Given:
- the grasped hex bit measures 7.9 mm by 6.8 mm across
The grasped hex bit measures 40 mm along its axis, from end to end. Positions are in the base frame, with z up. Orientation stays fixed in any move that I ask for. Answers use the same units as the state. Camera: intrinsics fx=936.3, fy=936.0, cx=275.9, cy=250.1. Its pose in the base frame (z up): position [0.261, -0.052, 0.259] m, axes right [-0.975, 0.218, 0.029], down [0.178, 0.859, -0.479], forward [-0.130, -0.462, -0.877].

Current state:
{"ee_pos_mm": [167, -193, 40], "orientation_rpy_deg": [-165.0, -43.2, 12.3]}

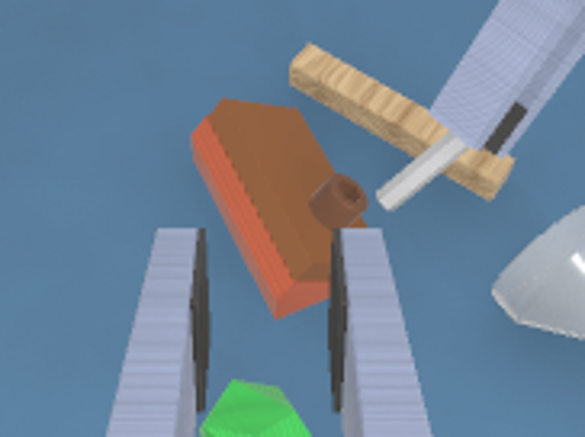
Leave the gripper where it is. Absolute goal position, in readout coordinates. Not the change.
[167, -193, 40]
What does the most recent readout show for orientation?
[-165.0, -43.2, 12.3]
